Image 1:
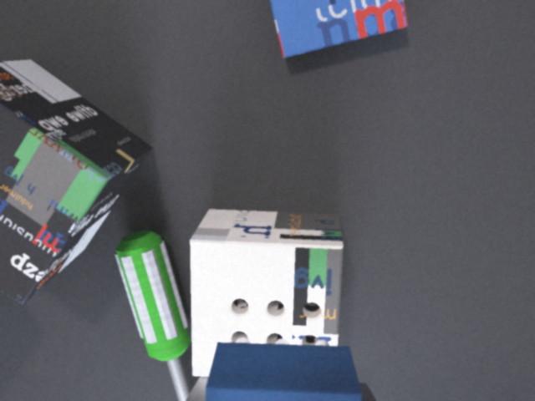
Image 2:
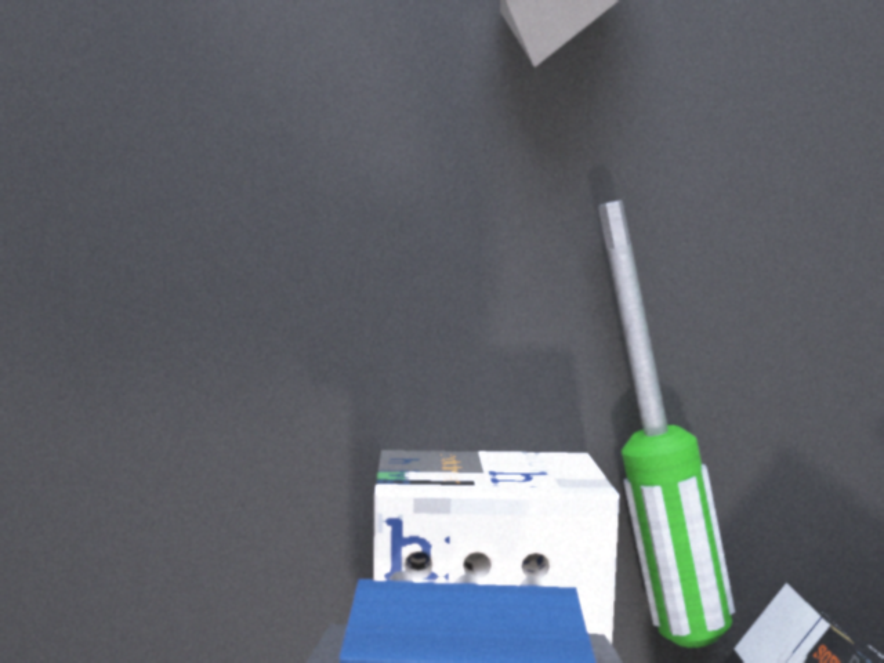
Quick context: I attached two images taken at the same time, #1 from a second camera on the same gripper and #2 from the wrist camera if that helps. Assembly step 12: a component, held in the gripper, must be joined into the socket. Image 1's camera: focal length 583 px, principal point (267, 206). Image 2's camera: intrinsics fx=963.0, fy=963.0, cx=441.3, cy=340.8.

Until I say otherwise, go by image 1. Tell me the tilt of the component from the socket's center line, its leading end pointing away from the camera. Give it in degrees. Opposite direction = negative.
5
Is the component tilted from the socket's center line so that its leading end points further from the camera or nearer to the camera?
Further
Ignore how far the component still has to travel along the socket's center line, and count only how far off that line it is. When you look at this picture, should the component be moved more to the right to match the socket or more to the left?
left
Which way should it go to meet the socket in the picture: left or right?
Left
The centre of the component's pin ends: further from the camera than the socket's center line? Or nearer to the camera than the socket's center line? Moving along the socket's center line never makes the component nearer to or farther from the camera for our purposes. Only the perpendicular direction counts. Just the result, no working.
Further
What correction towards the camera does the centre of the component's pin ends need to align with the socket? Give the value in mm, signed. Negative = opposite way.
3
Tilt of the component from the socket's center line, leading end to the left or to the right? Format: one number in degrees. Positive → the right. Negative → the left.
-3
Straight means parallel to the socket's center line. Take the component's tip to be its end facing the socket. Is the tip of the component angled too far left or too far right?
Too far left
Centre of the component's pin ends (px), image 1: (281, 364)
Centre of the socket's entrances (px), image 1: (275, 325)
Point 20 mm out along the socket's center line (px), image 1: (271, 356)
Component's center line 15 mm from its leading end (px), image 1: (281, 389)
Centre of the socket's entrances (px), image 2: (476, 595)
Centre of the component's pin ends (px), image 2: (465, 615)
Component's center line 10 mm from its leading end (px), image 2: (465, 642)
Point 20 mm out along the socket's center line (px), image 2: (483, 637)
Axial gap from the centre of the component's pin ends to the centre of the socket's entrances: 18 mm
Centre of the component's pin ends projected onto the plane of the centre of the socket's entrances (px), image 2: (460, 579)
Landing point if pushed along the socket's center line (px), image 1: (284, 335)
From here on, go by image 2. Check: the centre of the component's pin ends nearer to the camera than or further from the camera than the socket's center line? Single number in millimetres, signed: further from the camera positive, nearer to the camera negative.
-4
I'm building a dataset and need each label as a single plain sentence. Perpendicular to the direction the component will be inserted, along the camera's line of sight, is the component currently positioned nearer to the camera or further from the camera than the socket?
It is positioned nearer to the camera.
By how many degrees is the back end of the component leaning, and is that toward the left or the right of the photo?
4°, toward the left.
